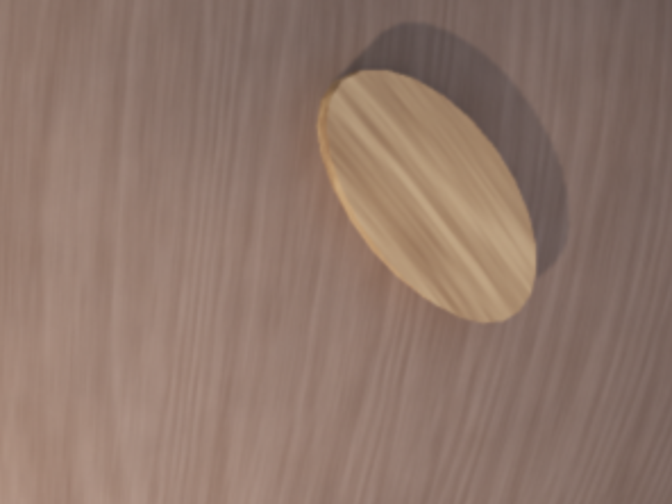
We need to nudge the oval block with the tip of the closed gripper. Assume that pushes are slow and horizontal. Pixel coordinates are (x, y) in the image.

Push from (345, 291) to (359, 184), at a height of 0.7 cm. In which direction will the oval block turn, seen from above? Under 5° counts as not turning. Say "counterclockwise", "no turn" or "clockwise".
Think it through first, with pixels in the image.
In the image, it goes mostly up.
The center of mass is at (434, 199).
The push's line passes left of the center of mass.
Pushing up, left of the center of mass, turns it clockwise.
Answer: clockwise
